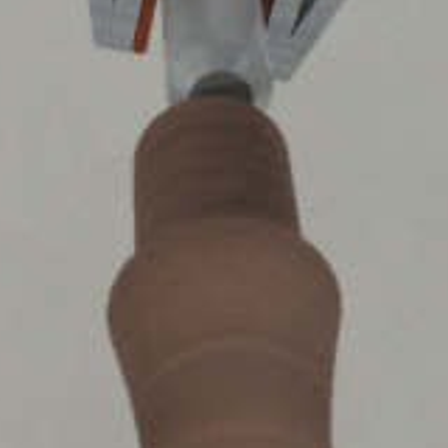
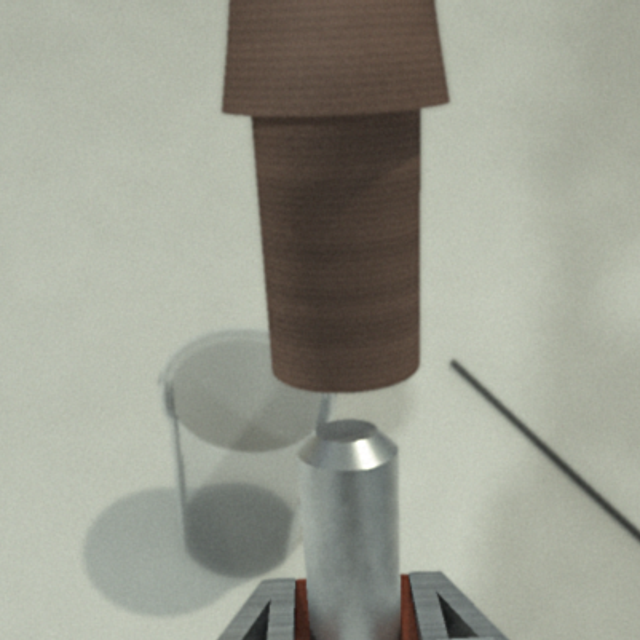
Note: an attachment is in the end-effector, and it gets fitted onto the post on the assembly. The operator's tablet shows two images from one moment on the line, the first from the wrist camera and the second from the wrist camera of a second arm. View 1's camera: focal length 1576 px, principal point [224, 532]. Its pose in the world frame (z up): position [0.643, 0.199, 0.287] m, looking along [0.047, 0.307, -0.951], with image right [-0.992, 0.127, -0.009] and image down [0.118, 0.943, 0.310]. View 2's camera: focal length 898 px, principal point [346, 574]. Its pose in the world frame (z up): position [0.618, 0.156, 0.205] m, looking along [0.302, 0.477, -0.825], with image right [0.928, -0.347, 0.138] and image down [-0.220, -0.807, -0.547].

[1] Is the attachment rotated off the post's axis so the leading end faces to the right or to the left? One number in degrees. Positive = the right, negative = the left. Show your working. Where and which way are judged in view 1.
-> Leading end at [211, 164]
30 mm back along its center line: [231, 387]
If it were straight, that would be at [231, 389]
The difference has a component of 0.5 px to the left
At about 13.74 px/mm, that's 0.5 / 13.74 = 0.0 mm
Its back end leans asin(0.0 / 30) = 0° that way
So: 0

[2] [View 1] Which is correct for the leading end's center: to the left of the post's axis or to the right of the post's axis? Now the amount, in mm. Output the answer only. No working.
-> 1.4 mm left

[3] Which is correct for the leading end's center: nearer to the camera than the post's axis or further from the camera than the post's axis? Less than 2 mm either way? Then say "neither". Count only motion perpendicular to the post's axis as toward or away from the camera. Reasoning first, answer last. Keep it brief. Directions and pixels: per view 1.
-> View 1: leading end at [211, 164], post at [220, 100]
View 2: leading end at [346, 369], post at [346, 430]
Let g be the gap along the axis, d the offset away from view 1's camera, and s the offset to the right in view 1
s ≈ -1.4 mm
In view 1 it looks 5.2 mm out along the axis: 0.5 g + 0.87 d + 0.01 s = 5.2
In view 2 it looks 5.6 mm out along the axis: 0.93 g + 0.35 d - 0.12 s = 5.6
Solving: g = 4.6 mm, d = 3.4 mm
So: Further
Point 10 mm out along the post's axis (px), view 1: [227, 163]
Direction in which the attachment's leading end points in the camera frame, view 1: [-0.05, -0.70, 0.71]
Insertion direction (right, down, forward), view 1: [-0.06, -0.71, 0.70]
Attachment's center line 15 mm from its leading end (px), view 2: [339, 193]
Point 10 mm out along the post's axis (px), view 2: [341, 320]
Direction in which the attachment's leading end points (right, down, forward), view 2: [0.04, 0.85, 0.52]
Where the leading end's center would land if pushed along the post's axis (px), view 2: [347, 415]
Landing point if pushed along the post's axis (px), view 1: [208, 137]

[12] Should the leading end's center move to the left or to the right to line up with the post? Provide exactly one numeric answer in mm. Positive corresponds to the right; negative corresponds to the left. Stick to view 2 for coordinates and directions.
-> -0.2
